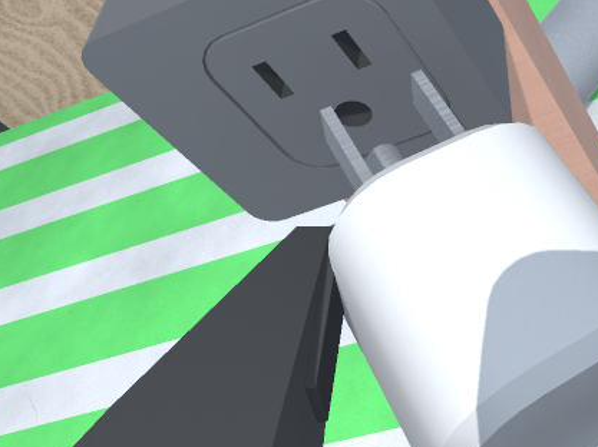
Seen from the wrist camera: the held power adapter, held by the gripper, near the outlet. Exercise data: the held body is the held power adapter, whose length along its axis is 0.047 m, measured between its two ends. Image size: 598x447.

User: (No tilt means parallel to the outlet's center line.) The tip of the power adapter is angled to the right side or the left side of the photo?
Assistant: It is angled to the left side.
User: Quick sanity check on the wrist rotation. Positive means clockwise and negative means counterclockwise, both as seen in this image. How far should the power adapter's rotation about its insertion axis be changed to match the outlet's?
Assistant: -24°
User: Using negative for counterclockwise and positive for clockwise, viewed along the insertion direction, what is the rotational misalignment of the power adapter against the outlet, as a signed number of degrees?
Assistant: +24°
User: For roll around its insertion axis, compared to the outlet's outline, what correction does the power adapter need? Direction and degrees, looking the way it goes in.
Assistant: Counterclockwise 24°
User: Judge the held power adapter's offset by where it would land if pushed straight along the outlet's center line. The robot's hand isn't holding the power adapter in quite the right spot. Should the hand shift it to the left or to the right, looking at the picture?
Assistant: It should shift it to the left.
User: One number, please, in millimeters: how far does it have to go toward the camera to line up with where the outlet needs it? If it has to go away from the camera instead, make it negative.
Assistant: -2.2 mm
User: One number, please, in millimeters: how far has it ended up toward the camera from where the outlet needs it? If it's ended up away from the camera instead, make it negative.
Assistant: +2.2 mm
